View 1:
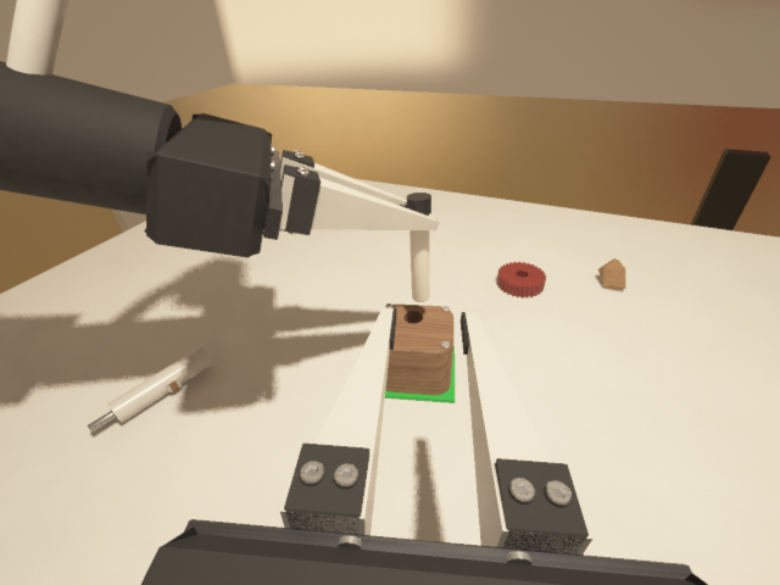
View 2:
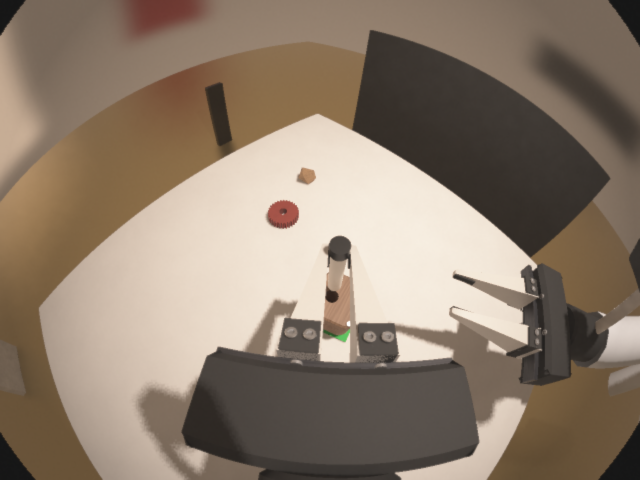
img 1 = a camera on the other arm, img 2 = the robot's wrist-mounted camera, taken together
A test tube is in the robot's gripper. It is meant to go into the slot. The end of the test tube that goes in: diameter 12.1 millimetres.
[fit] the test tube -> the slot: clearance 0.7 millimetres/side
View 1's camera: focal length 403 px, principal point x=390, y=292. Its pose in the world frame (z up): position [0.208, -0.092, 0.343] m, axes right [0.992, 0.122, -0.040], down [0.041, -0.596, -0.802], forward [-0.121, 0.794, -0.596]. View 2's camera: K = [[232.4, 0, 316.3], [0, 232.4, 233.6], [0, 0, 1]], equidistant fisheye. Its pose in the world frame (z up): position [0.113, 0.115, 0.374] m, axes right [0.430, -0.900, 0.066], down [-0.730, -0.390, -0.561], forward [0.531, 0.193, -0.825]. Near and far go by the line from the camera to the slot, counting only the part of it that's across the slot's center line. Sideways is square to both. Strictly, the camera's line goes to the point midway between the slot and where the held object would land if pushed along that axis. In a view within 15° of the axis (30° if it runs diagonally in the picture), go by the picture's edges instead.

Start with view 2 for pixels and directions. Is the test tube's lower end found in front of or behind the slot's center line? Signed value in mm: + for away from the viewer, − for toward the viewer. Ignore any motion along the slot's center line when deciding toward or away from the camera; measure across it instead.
5.1
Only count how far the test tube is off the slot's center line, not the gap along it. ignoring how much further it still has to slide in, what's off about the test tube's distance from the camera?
it's too far
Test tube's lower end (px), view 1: x=421, y=297
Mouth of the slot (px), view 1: x=413, y=317
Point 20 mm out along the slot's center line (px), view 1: x=413, y=294
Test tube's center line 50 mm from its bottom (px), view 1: x=419, y=228
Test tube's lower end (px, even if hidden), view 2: x=334, y=285
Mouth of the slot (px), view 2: x=331, y=296
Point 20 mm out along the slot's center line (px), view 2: x=334, y=289
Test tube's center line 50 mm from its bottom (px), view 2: x=338, y=259
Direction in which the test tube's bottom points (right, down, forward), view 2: [0.01, 0.57, 0.82]
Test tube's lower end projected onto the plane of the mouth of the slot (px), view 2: x=332, y=291
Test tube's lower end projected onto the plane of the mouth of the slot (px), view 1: x=420, y=316
